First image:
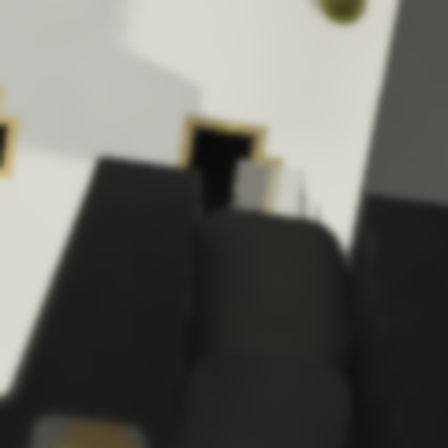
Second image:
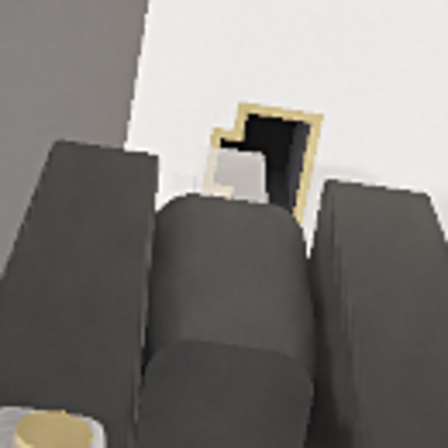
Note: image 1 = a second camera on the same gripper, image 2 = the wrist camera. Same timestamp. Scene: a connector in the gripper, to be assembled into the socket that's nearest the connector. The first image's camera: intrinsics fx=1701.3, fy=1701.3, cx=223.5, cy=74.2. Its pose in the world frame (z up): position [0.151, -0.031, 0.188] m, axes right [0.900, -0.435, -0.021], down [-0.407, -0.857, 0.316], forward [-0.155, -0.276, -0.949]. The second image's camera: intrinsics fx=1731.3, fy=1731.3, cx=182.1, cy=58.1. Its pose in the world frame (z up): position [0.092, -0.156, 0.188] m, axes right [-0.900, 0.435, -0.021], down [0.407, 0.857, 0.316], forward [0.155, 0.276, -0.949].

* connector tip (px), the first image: (263, 215)
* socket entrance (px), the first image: (216, 180)
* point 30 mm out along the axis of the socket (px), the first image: (208, 303)
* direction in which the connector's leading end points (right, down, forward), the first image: [0.02, -0.32, 0.95]
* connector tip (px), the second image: (222, 201)
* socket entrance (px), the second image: (269, 169)
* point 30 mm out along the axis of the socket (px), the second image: (278, 295)
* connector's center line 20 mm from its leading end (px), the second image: (222, 288)
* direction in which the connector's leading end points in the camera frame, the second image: [0.02, -0.32, 0.95]
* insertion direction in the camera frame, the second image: [0.02, -0.32, 0.95]
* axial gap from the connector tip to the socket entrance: 9.1 mm
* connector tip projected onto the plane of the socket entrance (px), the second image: (222, 167)
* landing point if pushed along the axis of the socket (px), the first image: (263, 181)
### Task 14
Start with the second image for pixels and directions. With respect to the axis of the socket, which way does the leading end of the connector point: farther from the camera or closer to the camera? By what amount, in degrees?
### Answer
0°
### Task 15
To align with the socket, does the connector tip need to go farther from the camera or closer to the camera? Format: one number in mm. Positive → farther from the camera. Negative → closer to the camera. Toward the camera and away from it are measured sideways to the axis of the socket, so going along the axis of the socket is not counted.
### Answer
0.4
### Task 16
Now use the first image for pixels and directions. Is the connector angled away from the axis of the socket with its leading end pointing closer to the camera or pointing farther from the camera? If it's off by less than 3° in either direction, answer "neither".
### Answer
neither
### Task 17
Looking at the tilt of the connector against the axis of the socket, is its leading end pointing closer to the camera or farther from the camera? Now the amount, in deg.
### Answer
0°
